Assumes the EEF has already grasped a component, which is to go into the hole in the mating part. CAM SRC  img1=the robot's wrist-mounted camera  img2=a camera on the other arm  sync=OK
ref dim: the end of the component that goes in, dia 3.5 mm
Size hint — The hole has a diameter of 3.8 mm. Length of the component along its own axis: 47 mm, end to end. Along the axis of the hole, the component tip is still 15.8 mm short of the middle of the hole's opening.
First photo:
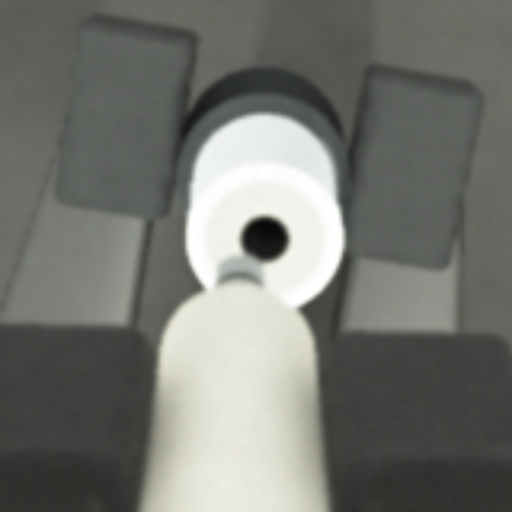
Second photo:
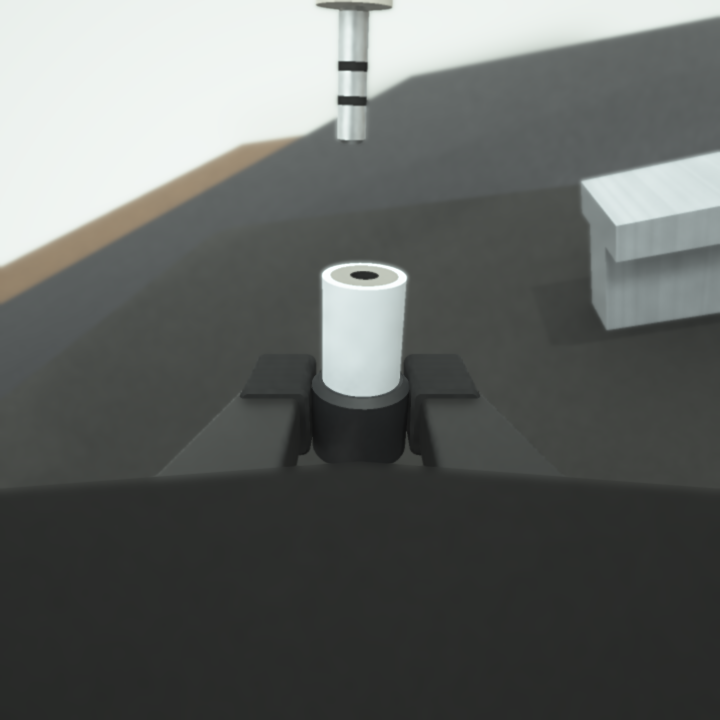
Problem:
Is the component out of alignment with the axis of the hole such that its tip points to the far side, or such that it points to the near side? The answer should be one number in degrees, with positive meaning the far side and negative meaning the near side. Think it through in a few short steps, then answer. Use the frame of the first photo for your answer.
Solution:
Tip at (239, 277)
30 mm back along its center line: (235, 478)
If it were straight, that would be at (235, 478)
The difference has a component of 0.0 px to the far side
At about 19.09 px/mm, that's 0.0 / 19.09 = 0.0 mm
Its back end leans asin(0.0 / 30) = 0° that way
=> 0
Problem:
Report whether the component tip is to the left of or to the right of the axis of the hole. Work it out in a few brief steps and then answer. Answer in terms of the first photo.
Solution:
Tip at (239, 277), hole at (264, 239)
Gap along the axis ≈ 15.8 mm
Pushed straight in, it lands at (241, 207)
Its miss has a component of 23.7 px left
Scale that way ≈ 13.96 px/mm
Offset = 23.7 / 13.96 = 1.7 mm
=> Left
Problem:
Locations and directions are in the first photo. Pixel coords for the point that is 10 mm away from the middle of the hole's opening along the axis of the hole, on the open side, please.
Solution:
(265, 283)
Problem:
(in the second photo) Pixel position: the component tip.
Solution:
(351, 143)
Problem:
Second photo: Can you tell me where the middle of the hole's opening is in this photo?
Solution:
(364, 275)
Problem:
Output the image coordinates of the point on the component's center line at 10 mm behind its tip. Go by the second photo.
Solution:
(353, 48)
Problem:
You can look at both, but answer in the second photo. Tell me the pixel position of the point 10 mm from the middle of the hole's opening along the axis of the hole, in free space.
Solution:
(367, 196)
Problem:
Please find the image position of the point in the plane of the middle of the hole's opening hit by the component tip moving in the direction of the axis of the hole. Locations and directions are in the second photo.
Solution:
(348, 270)
